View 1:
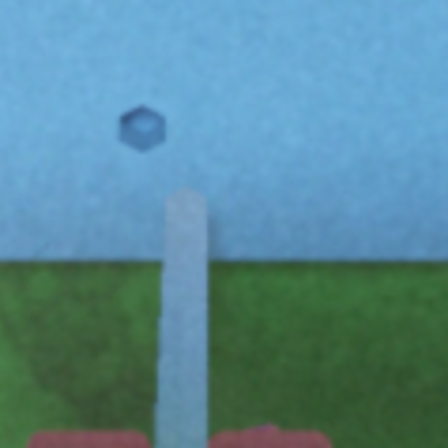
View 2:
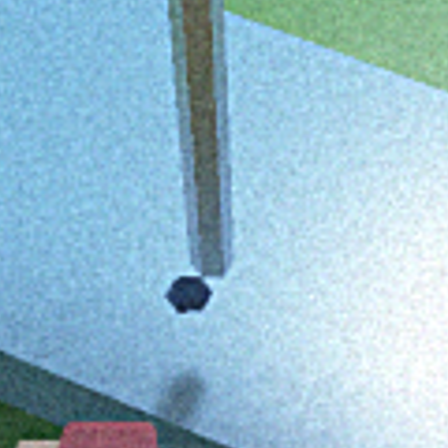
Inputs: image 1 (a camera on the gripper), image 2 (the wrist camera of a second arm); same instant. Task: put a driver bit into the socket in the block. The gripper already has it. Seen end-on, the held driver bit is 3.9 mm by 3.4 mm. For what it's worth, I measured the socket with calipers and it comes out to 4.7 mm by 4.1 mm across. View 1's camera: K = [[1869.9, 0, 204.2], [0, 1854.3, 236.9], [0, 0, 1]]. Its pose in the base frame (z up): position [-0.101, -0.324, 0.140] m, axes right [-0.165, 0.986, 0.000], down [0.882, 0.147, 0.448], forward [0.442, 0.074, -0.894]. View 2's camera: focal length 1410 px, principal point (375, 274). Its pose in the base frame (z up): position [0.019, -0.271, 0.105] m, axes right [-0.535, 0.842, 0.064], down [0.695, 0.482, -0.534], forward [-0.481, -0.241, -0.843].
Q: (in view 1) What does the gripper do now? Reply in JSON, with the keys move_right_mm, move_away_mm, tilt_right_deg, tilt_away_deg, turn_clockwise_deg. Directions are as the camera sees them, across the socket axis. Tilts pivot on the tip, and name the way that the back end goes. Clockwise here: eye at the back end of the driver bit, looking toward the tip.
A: {"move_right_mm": -4.1, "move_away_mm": -2.0, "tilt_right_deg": 0, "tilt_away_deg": 0, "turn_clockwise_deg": 0}
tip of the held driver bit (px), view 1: (186, 206)
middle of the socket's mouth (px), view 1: (142, 129)
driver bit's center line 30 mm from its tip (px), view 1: (182, 392)
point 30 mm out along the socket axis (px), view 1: (130, 288)
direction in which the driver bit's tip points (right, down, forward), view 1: [0.00, -0.45, 0.89]
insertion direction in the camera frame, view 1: [0.00, -0.45, 0.89]
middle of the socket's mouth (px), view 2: (189, 294)
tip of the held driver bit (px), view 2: (212, 263)
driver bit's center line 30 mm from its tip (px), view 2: (198, 35)
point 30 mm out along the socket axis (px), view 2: (171, 95)
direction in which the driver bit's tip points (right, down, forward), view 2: [-0.06, 0.53, 0.84]
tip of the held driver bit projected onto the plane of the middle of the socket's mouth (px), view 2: (216, 327)
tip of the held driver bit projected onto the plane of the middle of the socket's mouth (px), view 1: (187, 152)
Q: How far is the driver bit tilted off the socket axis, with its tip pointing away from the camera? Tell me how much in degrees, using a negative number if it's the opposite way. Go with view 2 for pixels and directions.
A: 0
